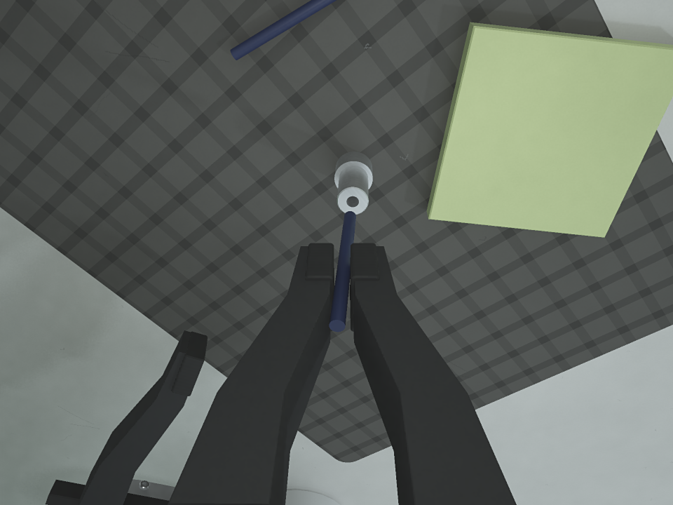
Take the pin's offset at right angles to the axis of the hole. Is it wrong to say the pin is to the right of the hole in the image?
Yes
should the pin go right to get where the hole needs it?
yes
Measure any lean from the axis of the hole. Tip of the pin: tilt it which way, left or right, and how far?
2° to the left
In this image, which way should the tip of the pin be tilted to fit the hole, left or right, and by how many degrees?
Left, 2 degrees
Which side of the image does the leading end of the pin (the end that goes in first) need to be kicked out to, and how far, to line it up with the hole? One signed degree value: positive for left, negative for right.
2°
